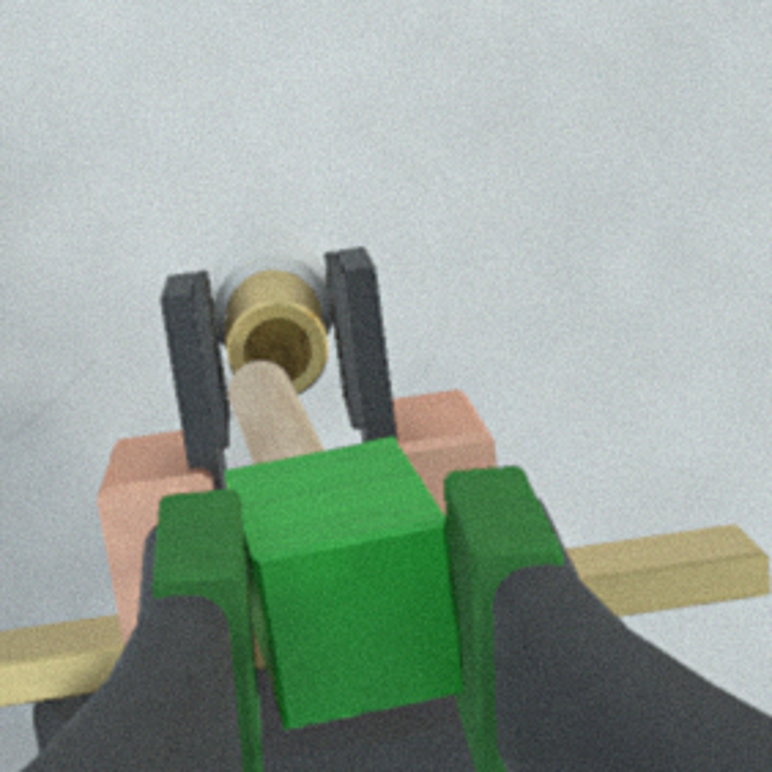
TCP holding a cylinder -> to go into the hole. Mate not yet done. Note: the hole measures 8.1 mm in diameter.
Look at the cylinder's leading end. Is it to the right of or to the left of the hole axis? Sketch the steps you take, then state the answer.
Tip at (260, 392), hole at (277, 351)
Gap along the axis ≈ 5.1 mm
Pushed straight in, it lands at (259, 378)
Its miss has a component of 21.6 px to the left
Scale that way ≈ 8.54 px/mm
Offset = 21.6 / 8.54 = 2.5 mm
=> left
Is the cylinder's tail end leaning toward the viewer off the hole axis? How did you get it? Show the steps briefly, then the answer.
Tip at (260, 392)
50 mm back along its center line: (327, 544)
If it were straight, that would be at (275, 565)
The difference has a component of 14.5 px toward the viewer
At about 10.35 px/mm, that's 14.5 / 10.35 = 1.4 mm
Its tail end leans asin(1.4 / 50) = 2° that way, so its tip points away from the viewer
=> yes
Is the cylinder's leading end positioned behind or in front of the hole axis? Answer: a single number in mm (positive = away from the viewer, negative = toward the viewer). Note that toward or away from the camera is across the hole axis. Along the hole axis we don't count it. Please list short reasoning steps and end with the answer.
Tip at (260, 392), hole at (277, 351)
Gap along the axis ≈ 5.1 mm
Pushed straight in, it lands at (259, 378)
Its miss has a component of 25.3 px away from the viewer
Scale that way ≈ 8.25 px/mm
Offset = 25.3 / 8.25 = 3.1 mm
=> +3.1
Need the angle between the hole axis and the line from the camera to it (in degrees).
17
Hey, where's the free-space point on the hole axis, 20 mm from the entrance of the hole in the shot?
(284, 405)
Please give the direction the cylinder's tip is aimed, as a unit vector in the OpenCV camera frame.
[-0.14, -0.39, 0.91]
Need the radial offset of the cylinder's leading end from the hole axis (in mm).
4.0
